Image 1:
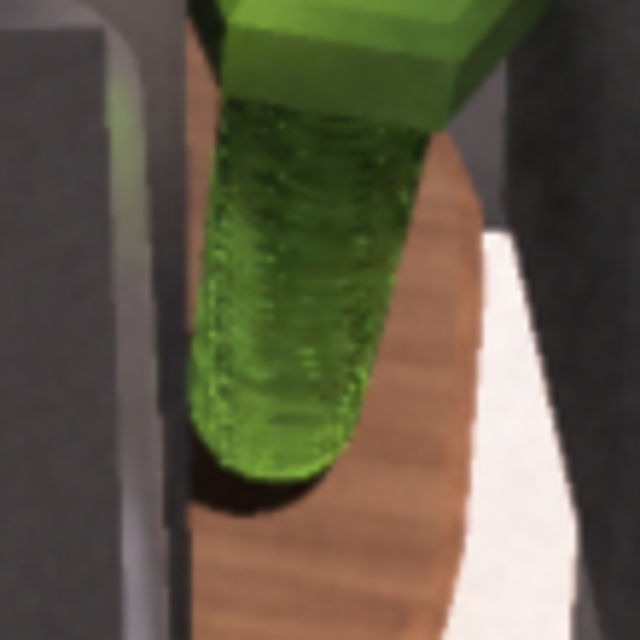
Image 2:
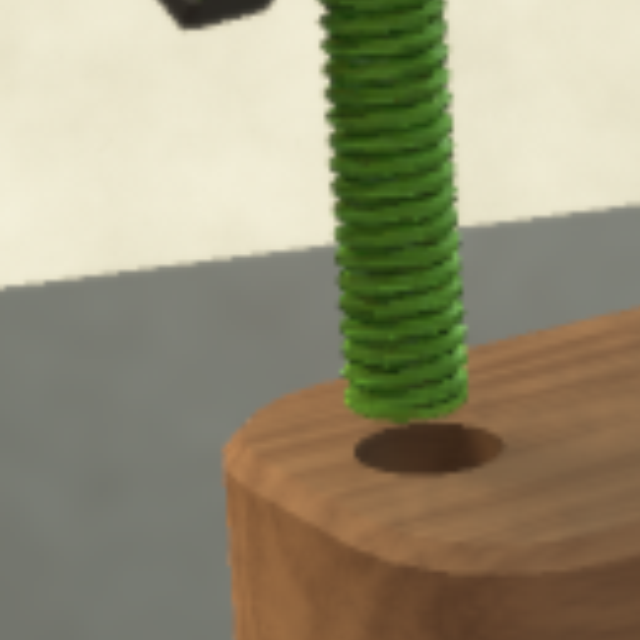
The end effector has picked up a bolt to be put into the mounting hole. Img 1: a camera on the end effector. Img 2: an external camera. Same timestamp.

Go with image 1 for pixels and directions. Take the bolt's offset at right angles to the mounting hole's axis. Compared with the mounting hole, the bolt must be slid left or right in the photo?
Left
